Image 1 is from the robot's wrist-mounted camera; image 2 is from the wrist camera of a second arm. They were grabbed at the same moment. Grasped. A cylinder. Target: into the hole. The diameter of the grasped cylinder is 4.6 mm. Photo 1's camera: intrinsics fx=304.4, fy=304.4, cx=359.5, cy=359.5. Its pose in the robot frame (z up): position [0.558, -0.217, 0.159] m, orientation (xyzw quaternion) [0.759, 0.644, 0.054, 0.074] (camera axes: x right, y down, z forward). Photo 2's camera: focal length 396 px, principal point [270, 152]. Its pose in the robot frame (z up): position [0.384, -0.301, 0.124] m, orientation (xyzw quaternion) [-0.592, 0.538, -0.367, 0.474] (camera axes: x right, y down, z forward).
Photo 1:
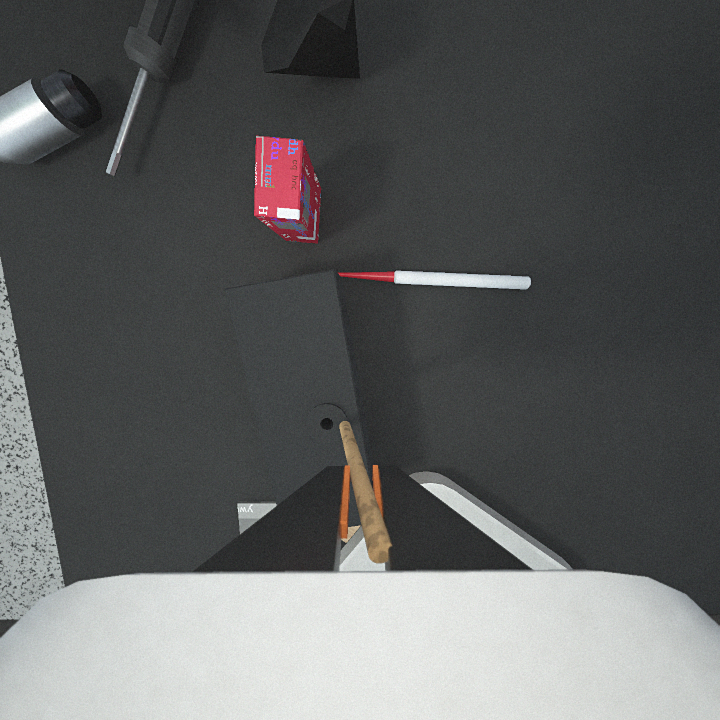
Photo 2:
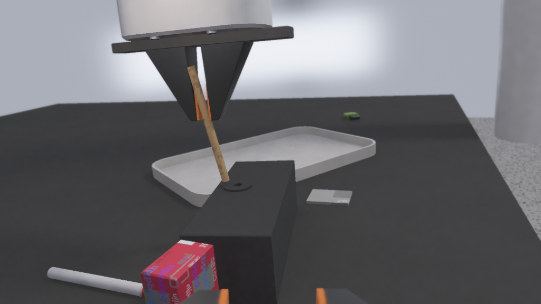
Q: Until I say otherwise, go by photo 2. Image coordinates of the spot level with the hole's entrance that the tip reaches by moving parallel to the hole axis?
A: [226, 184]

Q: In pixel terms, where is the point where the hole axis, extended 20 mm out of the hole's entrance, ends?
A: [234, 153]

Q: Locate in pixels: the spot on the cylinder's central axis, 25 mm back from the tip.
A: [214, 142]

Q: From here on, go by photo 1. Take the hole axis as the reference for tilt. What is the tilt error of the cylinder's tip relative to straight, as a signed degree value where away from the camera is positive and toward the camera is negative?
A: +6.6°

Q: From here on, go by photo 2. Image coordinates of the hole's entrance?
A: [237, 184]

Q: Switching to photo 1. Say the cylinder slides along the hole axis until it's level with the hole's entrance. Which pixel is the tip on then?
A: [345, 424]

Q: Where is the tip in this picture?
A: [344, 426]

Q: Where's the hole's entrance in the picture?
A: [326, 424]

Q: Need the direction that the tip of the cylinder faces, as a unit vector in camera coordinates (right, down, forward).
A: [-0.14, -0.10, 0.99]

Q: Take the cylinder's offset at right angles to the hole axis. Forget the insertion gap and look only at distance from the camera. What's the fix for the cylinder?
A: Move it away from the camera.

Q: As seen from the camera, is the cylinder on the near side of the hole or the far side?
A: near

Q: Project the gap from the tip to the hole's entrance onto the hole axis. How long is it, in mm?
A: 2 mm

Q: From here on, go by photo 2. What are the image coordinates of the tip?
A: [225, 180]

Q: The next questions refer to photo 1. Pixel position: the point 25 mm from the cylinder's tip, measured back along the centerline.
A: [351, 450]

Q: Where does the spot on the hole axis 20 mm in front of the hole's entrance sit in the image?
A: [320, 446]
